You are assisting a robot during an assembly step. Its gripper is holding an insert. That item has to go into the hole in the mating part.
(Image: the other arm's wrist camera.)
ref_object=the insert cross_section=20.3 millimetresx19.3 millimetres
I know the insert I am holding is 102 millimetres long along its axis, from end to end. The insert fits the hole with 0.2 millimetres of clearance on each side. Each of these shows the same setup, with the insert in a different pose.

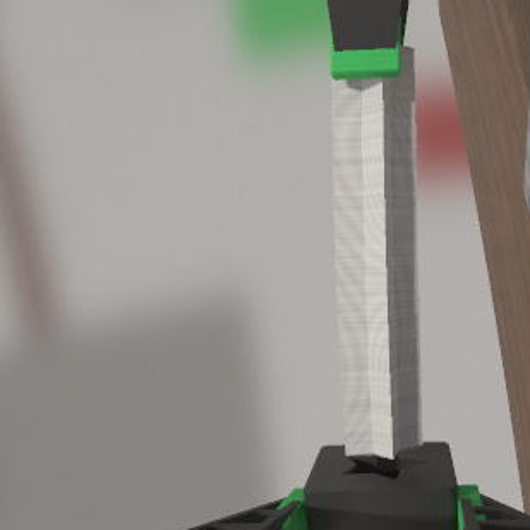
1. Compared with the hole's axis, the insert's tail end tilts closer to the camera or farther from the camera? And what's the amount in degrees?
0.0°
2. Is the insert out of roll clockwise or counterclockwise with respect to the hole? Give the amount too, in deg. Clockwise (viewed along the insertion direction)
0.0°
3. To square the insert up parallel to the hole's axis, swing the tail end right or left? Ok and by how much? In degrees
0.0°

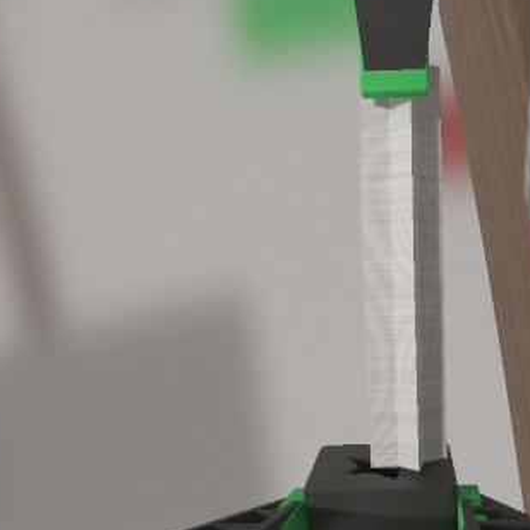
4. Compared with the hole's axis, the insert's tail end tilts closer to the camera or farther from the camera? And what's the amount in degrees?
farther, 2.4°
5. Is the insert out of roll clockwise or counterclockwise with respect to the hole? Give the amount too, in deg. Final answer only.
clockwise, 0.1°
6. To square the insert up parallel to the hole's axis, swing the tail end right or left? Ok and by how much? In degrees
left, 0.2°

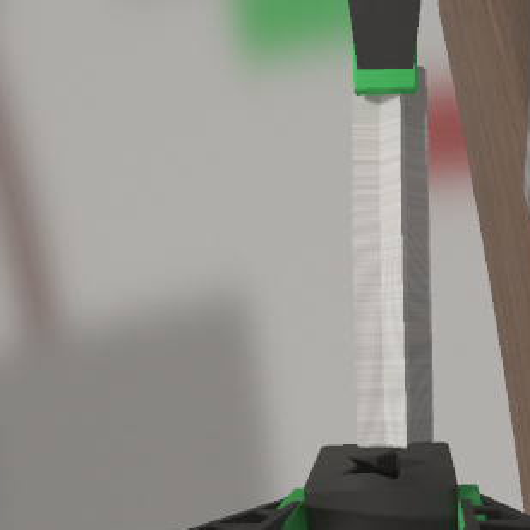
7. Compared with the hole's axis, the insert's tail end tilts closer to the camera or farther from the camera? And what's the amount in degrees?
farther, 9.3°
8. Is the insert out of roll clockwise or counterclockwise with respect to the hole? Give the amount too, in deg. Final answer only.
counterclockwise, 1.9°
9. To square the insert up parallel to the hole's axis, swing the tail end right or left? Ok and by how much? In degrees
left, 0.7°

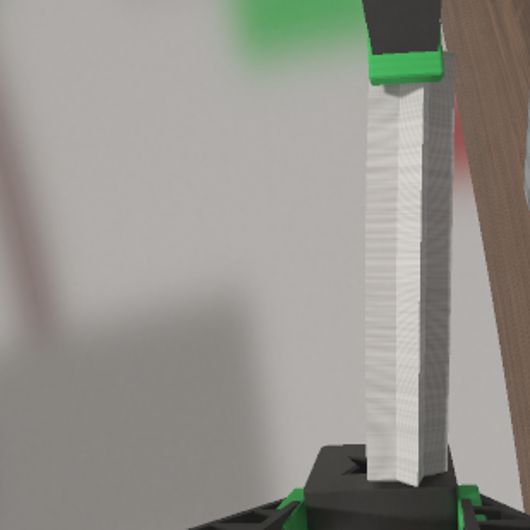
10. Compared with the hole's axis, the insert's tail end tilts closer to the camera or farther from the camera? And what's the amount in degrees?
farther, 0.7°
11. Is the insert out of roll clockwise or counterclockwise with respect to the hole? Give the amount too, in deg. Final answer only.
0.0°
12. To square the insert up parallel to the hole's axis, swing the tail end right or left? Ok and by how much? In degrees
left, 2.1°

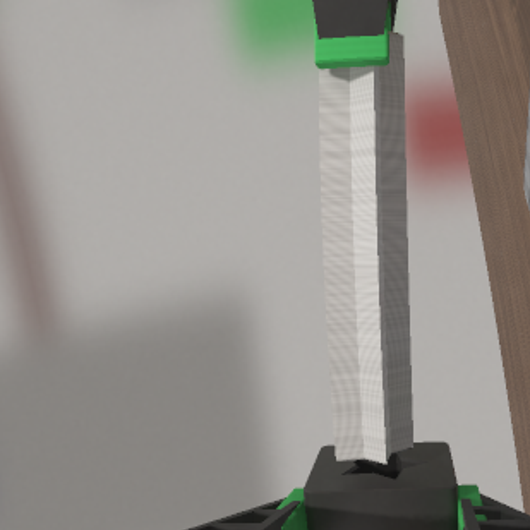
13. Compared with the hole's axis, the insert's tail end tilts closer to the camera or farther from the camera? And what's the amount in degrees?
closer, 2.0°
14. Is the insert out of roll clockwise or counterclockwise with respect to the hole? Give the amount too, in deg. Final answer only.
counterclockwise, 4.6°
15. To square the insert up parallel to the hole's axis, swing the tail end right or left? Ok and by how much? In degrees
right, 0.2°

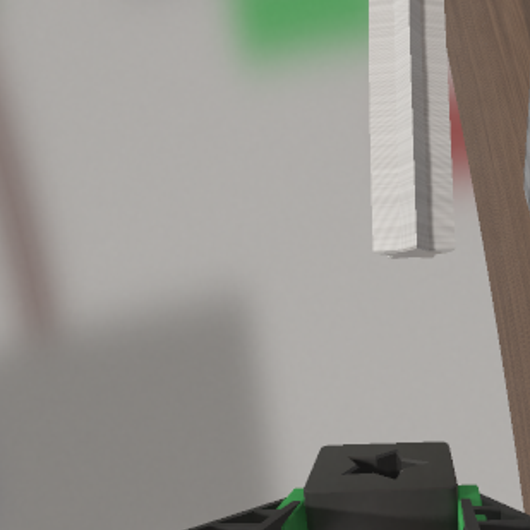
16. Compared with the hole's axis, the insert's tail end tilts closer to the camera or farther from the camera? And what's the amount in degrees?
farther, 8.3°
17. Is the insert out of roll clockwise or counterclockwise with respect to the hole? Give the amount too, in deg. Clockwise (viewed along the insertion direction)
clockwise, 14.1°
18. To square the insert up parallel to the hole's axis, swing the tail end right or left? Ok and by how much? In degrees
right, 0.5°

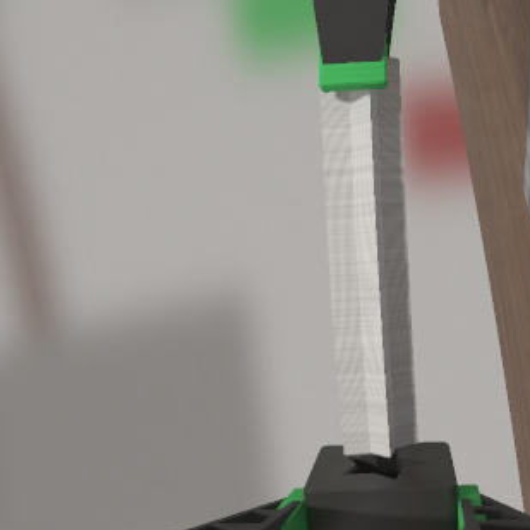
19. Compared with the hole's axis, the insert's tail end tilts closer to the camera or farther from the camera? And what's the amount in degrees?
closer, 0.2°
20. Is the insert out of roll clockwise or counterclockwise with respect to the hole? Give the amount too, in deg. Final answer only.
counterclockwise, 1.1°
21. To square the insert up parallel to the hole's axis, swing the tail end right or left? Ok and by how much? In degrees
right, 1.5°

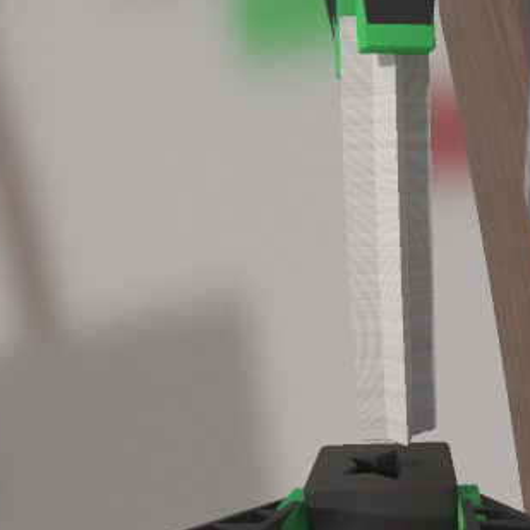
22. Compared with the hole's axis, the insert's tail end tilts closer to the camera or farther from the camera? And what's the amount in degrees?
closer, 7.6°
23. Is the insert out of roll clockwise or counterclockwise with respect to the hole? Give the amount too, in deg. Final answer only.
clockwise, 1.1°
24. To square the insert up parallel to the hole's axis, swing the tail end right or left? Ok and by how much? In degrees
right, 0.7°
